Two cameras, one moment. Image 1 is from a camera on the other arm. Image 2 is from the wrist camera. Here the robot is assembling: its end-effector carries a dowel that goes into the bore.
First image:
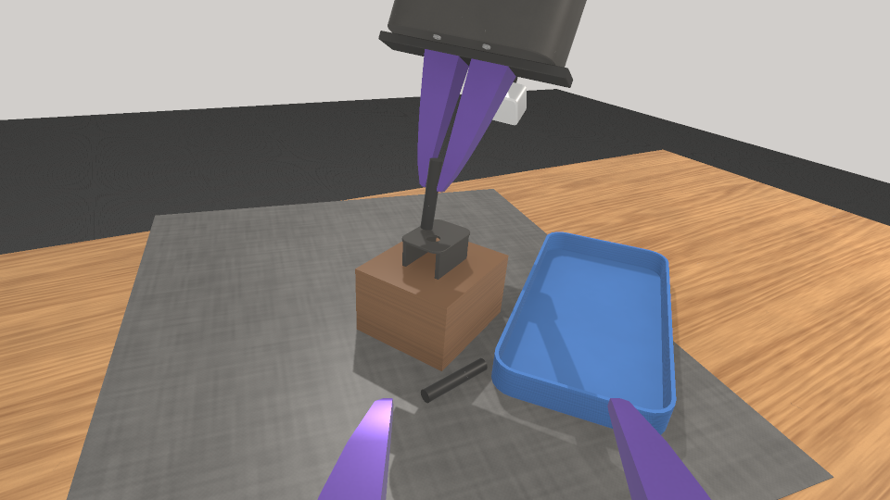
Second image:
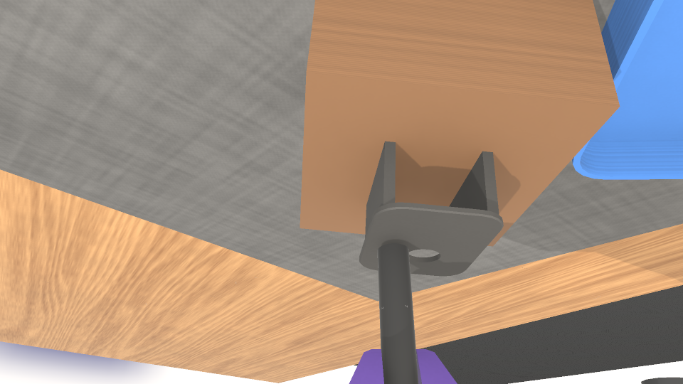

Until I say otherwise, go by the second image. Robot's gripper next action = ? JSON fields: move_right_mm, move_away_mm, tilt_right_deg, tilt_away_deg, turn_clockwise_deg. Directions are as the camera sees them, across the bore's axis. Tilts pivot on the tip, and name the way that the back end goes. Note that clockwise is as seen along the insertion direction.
{"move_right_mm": 8.8, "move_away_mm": 9.1, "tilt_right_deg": -4, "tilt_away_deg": 4, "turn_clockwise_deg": 0}
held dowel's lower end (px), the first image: (426, 227)
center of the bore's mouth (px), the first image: (433, 238)
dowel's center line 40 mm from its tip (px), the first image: (434, 173)
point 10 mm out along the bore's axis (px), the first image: (433, 225)
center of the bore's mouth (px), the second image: (423, 256)
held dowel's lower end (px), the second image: (393, 250)
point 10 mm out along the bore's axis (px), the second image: (423, 288)
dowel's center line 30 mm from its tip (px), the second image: (398, 356)
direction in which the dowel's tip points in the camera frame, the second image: [0.01, -0.84, 0.55]
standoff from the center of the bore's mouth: 2 mm
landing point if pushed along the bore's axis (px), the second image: (393, 243)
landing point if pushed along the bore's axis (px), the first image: (426, 230)
